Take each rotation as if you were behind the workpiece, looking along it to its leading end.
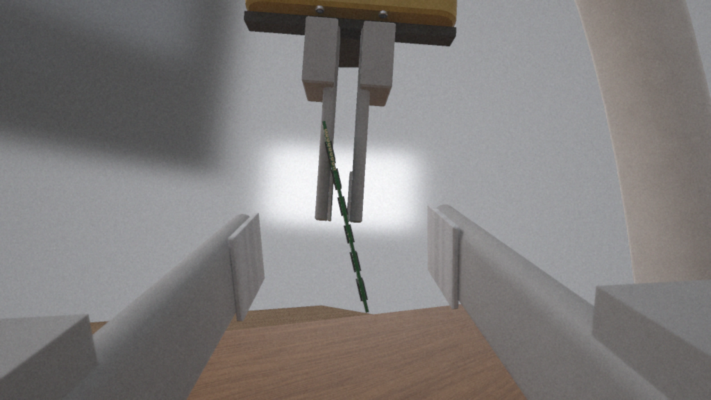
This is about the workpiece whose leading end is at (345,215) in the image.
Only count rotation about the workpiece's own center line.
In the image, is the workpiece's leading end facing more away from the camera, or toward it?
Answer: toward
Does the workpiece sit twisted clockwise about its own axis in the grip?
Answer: yes
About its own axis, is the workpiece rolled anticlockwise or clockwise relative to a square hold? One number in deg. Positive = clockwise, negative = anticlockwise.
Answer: 16
